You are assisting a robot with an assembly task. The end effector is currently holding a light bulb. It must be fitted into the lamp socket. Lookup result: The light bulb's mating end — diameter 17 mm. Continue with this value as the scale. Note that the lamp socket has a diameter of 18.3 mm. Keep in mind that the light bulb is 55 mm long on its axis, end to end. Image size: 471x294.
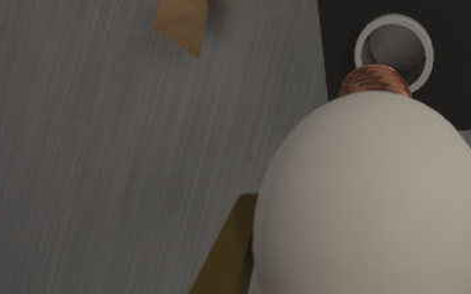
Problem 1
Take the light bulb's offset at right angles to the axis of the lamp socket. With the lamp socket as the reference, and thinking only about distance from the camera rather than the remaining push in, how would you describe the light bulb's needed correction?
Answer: Closer to the camera
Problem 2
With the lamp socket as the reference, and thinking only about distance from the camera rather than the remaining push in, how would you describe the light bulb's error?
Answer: Further from the camera than the target
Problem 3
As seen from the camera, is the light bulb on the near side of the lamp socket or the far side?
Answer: far
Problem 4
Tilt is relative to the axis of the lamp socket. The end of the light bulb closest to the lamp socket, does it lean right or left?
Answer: It leans left.
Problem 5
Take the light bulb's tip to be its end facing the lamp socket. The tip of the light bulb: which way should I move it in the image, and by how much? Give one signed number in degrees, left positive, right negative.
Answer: -8°
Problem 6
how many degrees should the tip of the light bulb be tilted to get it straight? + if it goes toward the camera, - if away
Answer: -3°
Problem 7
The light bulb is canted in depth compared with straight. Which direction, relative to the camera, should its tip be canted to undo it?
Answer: Away from the camera
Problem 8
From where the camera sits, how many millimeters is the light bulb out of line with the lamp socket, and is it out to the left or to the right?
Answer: 1.3 mm, to the left
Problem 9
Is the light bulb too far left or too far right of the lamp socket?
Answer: left
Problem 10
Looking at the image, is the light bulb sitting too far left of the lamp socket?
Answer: Yes
